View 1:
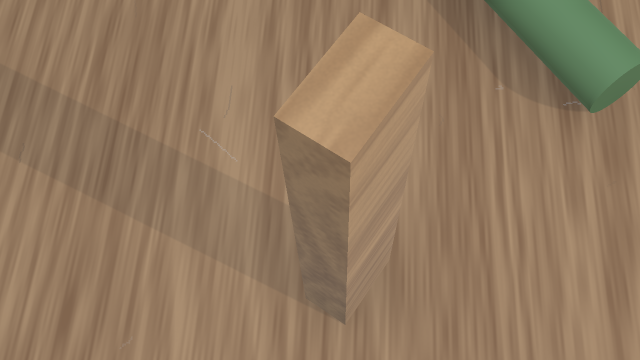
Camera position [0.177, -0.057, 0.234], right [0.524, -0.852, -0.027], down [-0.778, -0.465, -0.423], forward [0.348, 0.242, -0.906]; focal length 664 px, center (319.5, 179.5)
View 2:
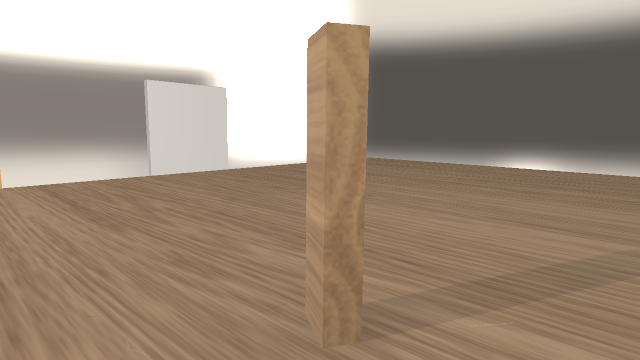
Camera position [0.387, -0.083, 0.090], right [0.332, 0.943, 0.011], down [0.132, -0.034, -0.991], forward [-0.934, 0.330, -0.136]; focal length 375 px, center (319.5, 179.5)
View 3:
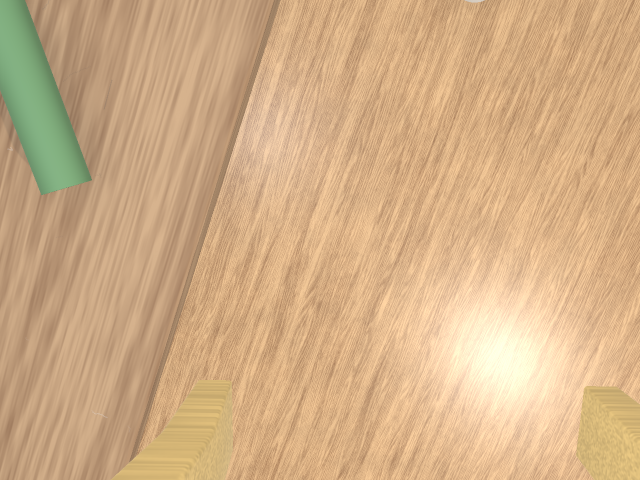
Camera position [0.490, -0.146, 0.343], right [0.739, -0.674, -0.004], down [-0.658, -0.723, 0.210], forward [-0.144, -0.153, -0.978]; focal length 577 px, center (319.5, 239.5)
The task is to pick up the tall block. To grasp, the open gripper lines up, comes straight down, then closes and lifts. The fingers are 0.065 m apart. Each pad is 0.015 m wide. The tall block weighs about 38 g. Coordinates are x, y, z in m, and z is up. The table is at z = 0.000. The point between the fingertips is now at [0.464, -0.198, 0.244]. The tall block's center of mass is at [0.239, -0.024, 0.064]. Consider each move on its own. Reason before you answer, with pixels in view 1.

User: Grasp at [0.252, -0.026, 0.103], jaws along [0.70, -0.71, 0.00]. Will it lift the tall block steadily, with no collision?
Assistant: Open fingertips: [250, 132] and [523, 74]
Their height above the table: 0.103 m
Way in: clear.
The fingers overlap it by 0.025 m from their tips.
They only catch its edge, so the first finger pushes it aside.
Answer: No

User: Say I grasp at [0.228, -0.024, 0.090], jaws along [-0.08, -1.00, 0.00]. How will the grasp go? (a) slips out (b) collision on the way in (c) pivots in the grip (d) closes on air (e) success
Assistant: Open fingertips: [223, 136] and [446, 285]
Their height above the table: 0.090 m
Way in: clear.
The fingers overlap it by 0.039 m from their tips.
Width at the pads: 0.017 m
Once gripped, the pads press on it head-on.
Weight: about 38 g
Center of mass: [350, 212], 0.011 m horizontally from the middle of where it's gripped
The pads can hold that.
Answer: e

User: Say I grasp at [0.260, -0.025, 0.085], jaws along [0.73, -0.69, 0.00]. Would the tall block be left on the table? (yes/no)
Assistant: Open fingertips: [274, 148] and [514, 88]
Their height above the table: 0.085 m
Way in: clear.
The fingers overlap it by 0.043 m from their tips.
They only catch its edge, so the first finger pushes it aside.
Answer: yes
